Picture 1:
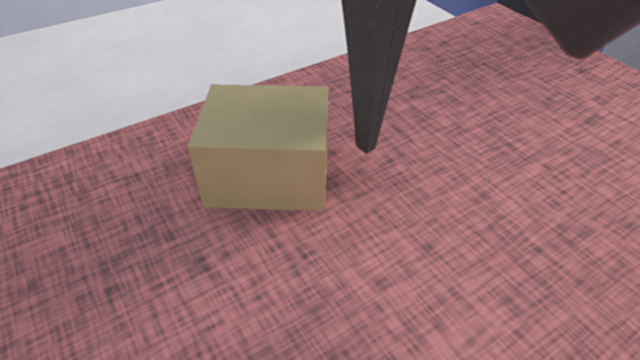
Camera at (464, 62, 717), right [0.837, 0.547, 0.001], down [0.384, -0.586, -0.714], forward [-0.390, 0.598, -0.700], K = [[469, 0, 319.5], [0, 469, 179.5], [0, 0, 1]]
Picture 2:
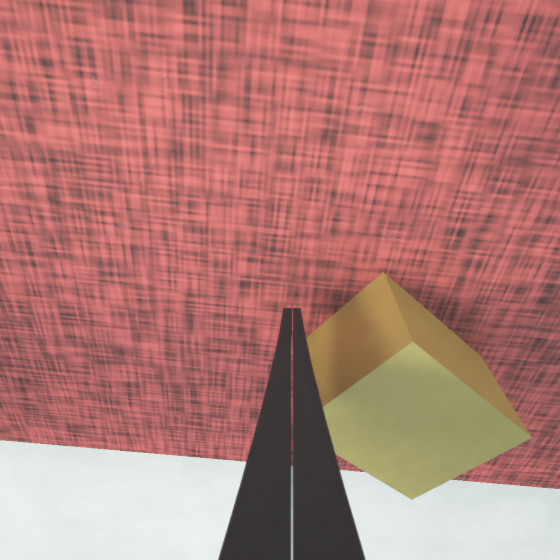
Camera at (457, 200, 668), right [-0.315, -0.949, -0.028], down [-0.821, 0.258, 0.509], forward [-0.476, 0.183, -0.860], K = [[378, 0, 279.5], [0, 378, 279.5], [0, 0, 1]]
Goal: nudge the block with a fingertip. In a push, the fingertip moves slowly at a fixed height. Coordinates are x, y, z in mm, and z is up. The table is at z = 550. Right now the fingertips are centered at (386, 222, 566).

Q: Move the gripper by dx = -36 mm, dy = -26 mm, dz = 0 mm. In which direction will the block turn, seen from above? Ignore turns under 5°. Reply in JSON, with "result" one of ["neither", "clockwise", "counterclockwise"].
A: {"result": "neither"}
